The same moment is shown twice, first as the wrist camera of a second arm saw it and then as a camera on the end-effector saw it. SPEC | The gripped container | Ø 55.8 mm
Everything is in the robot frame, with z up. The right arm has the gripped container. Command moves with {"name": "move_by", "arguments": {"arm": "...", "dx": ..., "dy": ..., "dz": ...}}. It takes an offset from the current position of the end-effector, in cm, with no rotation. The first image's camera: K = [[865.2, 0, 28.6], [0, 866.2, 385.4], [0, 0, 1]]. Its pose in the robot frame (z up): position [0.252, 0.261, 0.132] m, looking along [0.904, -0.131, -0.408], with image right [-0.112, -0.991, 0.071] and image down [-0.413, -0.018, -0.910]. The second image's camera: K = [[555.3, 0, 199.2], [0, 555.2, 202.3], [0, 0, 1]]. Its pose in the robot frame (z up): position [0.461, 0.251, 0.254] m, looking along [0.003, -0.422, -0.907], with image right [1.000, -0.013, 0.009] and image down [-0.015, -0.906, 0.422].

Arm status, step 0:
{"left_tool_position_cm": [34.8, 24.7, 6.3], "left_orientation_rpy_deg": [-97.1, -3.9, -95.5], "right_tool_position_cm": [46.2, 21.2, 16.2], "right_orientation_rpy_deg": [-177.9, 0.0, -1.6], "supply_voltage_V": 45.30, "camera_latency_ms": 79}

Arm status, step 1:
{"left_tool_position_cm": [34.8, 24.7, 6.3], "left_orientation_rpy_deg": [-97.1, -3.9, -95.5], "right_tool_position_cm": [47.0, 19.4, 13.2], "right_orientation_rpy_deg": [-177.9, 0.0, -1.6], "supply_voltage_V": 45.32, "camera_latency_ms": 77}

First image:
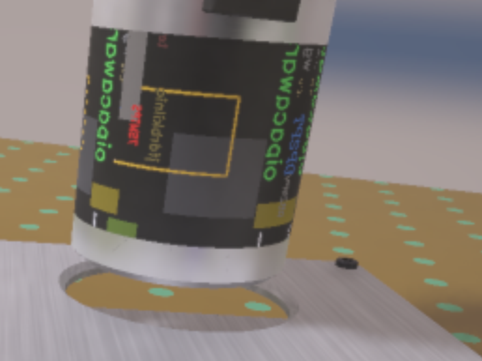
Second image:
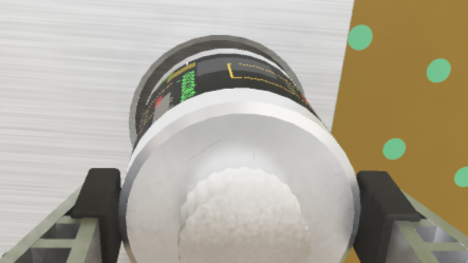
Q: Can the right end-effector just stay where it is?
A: {"name": "move_by", "arguments": {"arm": "right", "dx": 0.0, "dy": 0.0, "dz": 0.0}}
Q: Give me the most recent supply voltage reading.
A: 45.32 V
